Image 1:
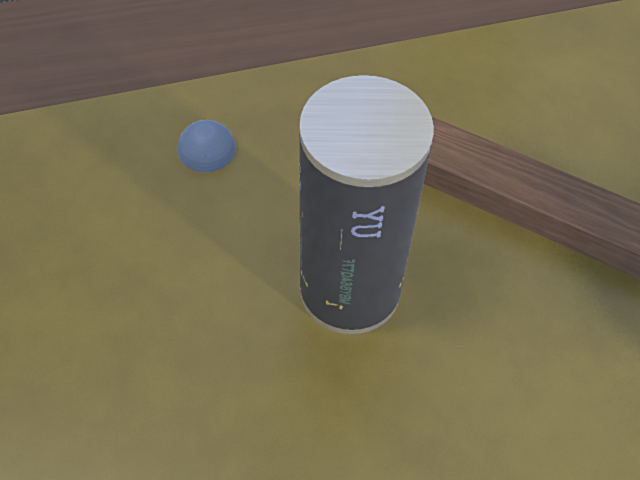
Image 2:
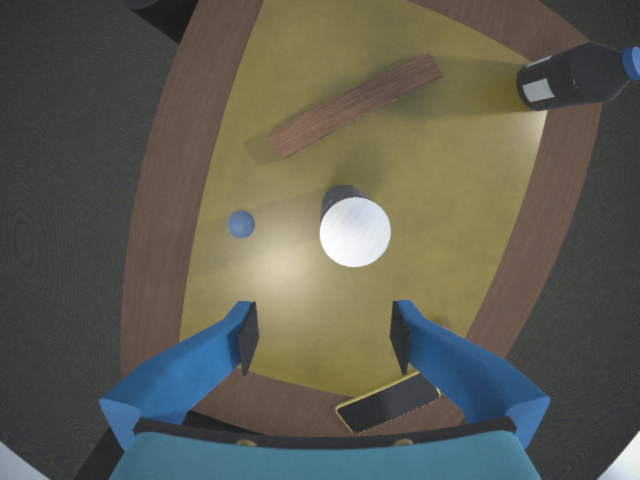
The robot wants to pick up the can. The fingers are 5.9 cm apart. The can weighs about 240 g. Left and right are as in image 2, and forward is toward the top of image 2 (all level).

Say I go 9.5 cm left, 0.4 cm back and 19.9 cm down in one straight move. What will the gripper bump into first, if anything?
Nothing
